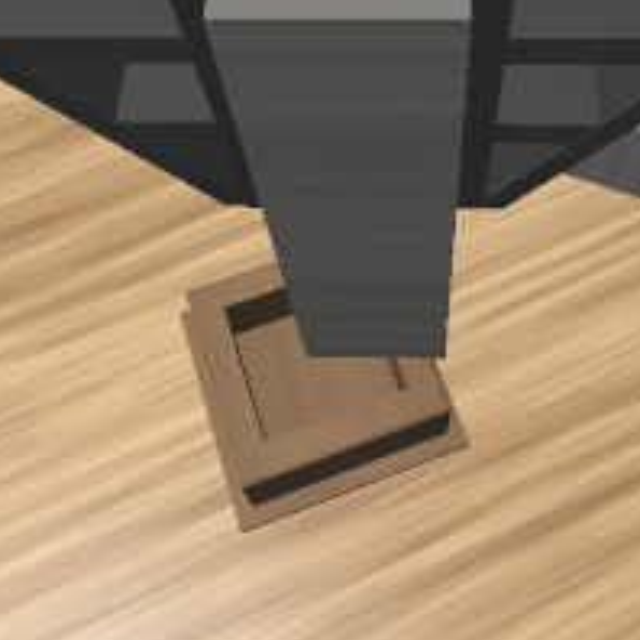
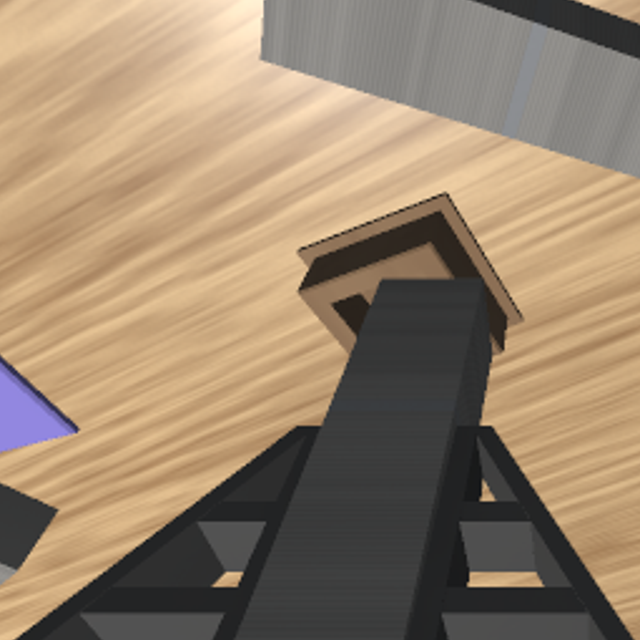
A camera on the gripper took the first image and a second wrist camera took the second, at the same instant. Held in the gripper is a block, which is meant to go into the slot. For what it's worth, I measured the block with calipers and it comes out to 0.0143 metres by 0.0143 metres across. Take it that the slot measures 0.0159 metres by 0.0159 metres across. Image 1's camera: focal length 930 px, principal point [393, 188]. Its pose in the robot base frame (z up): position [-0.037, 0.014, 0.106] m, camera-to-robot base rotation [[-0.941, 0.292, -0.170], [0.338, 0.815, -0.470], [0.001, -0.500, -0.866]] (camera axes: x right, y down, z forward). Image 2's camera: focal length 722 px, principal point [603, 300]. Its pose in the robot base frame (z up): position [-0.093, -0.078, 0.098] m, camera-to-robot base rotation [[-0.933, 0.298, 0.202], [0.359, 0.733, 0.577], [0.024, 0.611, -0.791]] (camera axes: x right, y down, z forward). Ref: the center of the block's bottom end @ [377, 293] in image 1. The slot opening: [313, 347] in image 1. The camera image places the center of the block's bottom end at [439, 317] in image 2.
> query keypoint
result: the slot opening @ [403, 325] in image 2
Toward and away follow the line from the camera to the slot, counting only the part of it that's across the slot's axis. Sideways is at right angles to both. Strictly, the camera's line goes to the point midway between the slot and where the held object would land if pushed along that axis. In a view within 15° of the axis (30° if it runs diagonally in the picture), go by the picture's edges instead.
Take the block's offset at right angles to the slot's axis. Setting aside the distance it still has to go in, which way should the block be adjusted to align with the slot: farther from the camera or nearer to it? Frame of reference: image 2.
Farther
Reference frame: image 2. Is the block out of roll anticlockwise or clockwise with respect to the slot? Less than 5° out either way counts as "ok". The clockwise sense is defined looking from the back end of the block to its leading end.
clockwise
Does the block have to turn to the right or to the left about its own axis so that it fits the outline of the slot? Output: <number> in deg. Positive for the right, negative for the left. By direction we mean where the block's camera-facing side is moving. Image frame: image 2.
-22
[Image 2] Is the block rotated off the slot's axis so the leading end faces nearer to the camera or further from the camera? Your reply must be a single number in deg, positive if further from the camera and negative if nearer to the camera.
-1
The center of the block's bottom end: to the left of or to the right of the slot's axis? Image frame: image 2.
right
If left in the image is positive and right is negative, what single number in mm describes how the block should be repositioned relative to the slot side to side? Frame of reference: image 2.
+4.8 mm
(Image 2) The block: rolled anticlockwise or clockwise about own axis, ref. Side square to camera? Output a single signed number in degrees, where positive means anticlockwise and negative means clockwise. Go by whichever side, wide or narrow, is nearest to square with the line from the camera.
20
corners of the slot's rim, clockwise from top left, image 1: [223, 307], [358, 261], [408, 389], [264, 442]
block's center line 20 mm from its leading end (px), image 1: [369, 203]
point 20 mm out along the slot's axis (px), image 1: [297, 268]
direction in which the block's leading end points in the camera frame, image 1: [0.02, 0.49, 0.87]
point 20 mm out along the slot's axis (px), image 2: [374, 421]
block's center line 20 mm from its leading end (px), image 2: [410, 419]
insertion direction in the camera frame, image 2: [-0.02, -0.61, 0.79]
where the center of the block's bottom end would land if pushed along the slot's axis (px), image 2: [443, 300]
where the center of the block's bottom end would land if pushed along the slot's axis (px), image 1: [378, 308]
